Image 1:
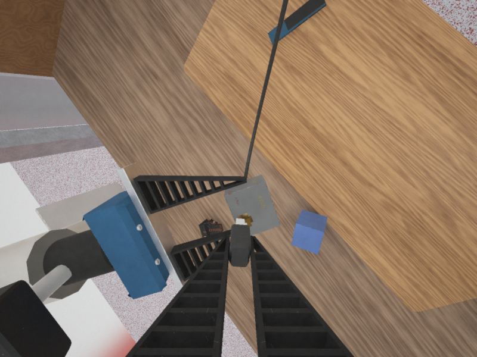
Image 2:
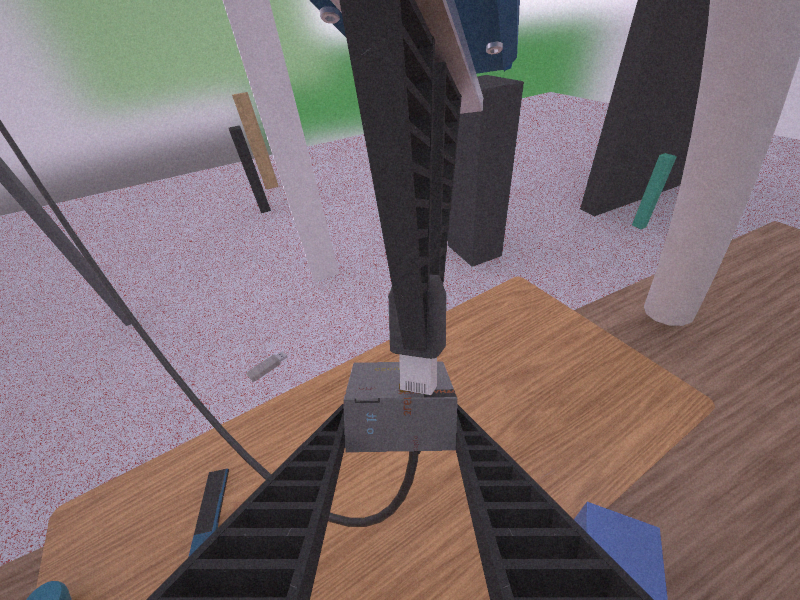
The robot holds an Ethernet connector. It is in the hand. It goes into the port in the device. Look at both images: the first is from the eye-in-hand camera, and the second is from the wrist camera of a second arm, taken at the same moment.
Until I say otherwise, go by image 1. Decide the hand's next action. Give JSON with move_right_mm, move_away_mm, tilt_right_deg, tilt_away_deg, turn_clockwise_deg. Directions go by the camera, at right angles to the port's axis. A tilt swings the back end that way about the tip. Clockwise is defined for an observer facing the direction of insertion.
{"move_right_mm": 4.8, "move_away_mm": -2.0, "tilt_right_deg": 2, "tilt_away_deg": 1, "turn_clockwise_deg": -24}
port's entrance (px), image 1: (245, 221)
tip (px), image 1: (239, 225)
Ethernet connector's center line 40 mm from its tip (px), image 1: (239, 256)
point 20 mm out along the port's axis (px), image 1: (247, 234)
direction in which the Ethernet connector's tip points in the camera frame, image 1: [0.00, -0.26, 0.97]
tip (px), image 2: (418, 388)
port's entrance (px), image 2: (415, 387)
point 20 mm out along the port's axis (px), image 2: (415, 336)
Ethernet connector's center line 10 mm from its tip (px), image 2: (418, 362)
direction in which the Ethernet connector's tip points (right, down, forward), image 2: [0.02, 0.97, 0.24]
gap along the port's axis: 2.1 mm
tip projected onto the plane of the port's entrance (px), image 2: (418, 393)
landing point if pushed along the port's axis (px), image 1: (239, 223)

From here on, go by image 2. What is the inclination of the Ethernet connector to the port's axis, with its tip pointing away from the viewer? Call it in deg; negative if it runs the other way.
+2
